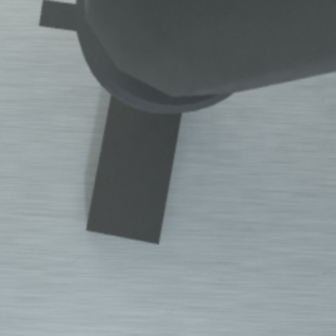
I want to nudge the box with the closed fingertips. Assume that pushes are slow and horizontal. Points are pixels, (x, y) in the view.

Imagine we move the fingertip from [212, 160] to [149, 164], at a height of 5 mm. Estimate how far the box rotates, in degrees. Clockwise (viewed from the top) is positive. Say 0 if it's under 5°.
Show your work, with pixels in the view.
In the view, it goes mostly left.
The center of mass is at [134, 165].
The push's line passes through the center of mass.
Pushing left, through the center of mass, slides it with almost no turn.
Answer: 0
